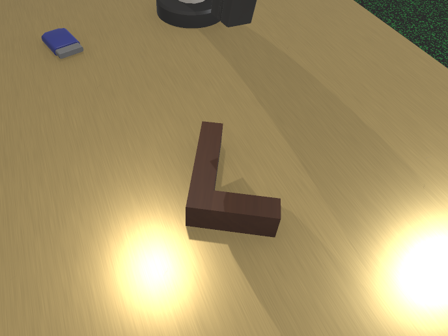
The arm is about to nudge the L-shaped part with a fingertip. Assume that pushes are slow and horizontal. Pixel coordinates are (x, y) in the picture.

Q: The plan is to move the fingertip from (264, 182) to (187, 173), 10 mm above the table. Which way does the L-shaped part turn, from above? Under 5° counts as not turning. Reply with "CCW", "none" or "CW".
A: CCW
